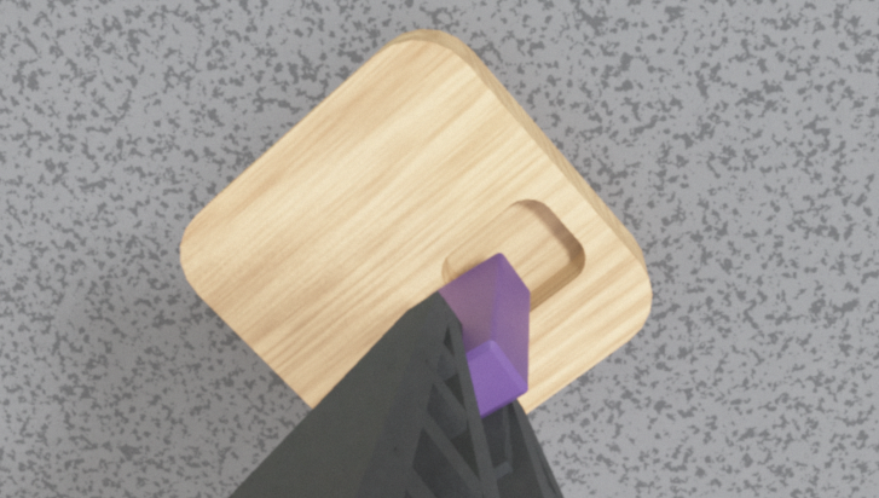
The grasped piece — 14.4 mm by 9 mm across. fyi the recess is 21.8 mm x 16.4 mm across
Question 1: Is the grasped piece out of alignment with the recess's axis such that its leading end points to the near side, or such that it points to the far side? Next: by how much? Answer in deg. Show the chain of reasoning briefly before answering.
Leading end at (480, 293)
20 mm back along its center line: (472, 347)
If it were straight, that would be at (471, 348)
The difference has a component of 1.0 px to the near side
At about 6.26 px/mm, that's 1.0 / 6.26 = 0.2 mm
Its back end leans asin(0.2 / 20) = 1° that way, so its leading end points to the far side
Answer: Far side, 1°
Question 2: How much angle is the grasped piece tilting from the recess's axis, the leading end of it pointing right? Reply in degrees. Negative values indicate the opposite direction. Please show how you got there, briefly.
Leading end at (480, 293)
20 mm back along its center line: (472, 347)
If it were straight, that would be at (471, 348)
The difference has a component of 0.9 px right
At about 6.97 px/mm, that's 0.9 / 6.97 = 0.1 mm
Its back end leans asin(0.1 / 20) = 0° that way
Answer: 0
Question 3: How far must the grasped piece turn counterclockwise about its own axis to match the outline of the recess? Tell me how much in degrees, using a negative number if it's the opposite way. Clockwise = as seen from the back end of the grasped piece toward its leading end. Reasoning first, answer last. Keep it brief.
Across its leading end, its midline runs from (448, 312) to (512, 273)
Matched to the recess, that would run from (450, 315) to (509, 269)
So it's rolled about 7° clockwise
Answer: 7
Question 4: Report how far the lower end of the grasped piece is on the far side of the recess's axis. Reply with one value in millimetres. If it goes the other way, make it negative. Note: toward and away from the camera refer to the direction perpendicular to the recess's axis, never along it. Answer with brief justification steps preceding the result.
Leading end at (480, 293), recess at (513, 265)
Gap along the axis ≈ 2.2 mm
Pushed straight in, it lands at (480, 287)
Its miss has a component of 25.8 px to the far side
Scale that way ≈ 5.64 px/mm
Offset = 25.8 / 5.64 = 4.6 mm
Answer: 4.6
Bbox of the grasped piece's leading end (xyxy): [435, 255, 524, 329]
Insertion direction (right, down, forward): [0.08, -0.33, 0.94]
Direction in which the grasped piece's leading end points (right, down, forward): [0.07, -0.32, 0.94]
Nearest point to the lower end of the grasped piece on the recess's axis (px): (512, 270)
